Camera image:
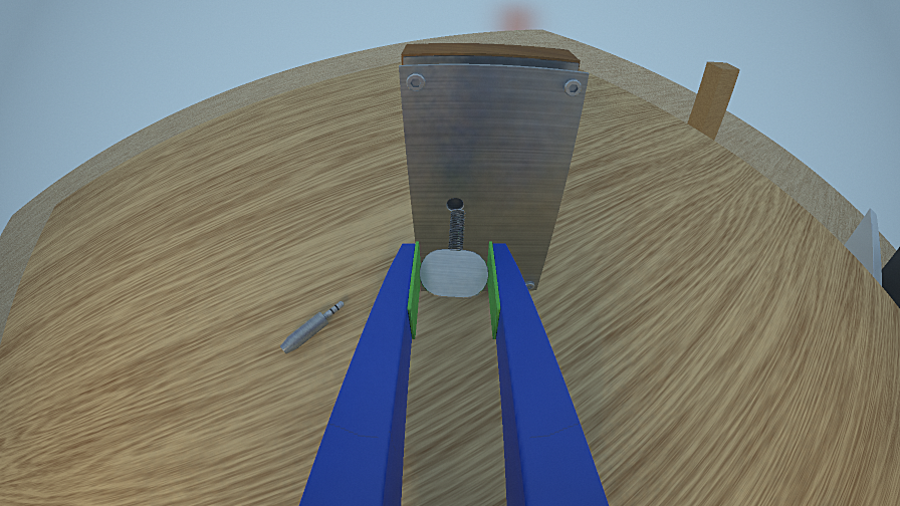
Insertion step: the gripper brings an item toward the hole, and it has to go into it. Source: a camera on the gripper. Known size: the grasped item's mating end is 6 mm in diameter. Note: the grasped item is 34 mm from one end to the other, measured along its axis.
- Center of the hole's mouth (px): (455, 204)
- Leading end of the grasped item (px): (458, 211)
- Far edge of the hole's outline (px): (455, 211)
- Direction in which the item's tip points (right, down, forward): [0.07, -0.96, 0.26]
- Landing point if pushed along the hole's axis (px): (457, 197)
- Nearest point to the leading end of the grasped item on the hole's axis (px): (455, 219)
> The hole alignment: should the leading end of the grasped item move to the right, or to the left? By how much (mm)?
Left, 1 mm
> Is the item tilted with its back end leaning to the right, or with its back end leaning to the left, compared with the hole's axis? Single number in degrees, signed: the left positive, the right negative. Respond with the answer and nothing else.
4.1
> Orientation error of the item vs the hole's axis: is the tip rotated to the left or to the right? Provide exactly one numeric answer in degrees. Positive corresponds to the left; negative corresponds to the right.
-4.1
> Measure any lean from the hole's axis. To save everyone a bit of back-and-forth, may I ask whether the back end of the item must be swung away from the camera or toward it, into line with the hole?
Toward
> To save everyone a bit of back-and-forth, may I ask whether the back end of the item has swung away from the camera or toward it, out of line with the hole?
Away
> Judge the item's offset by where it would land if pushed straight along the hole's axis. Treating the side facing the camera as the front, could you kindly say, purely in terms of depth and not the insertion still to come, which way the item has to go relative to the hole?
Toward the back
